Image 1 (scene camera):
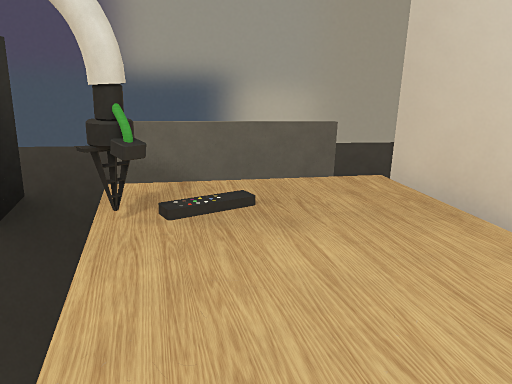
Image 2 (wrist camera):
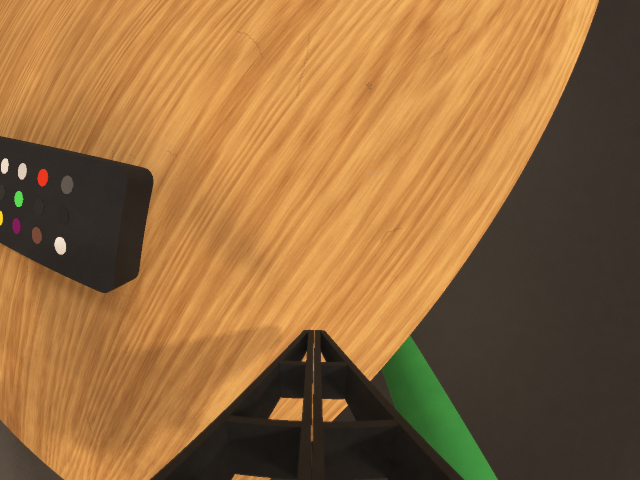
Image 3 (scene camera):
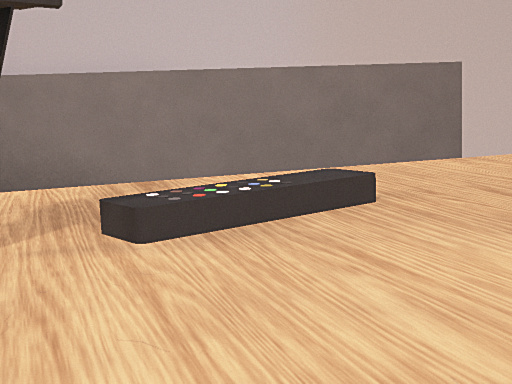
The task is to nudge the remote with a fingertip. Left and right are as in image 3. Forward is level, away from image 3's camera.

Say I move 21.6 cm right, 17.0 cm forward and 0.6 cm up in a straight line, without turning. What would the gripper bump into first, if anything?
Nothing
